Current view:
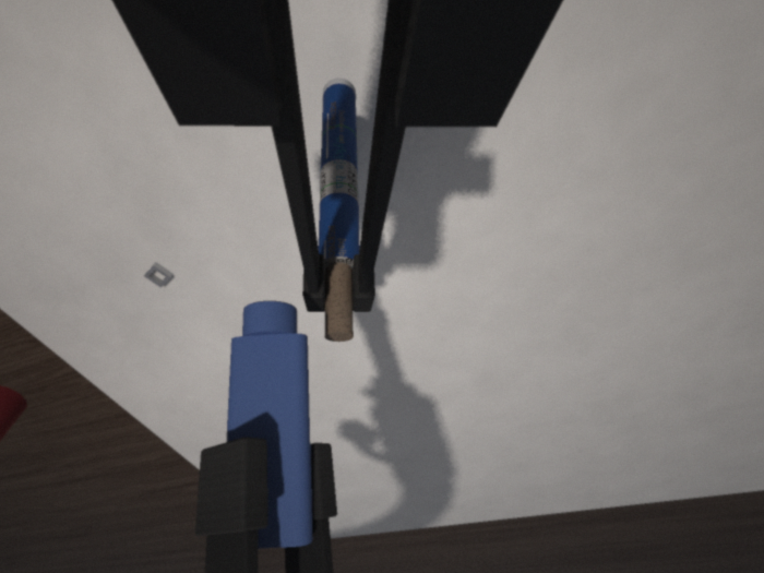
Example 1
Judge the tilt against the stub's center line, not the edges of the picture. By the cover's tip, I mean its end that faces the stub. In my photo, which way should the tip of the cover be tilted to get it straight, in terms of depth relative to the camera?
Away from the camera
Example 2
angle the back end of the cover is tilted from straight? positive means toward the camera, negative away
-5°
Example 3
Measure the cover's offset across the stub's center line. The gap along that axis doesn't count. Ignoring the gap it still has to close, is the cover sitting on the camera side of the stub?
Yes
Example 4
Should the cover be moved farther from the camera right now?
Yes
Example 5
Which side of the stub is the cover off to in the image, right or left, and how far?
Left, 22 mm
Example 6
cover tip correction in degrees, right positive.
3
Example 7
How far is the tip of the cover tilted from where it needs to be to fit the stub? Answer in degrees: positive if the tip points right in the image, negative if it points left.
-3°
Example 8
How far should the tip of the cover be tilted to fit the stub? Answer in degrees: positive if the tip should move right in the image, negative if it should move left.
+3°
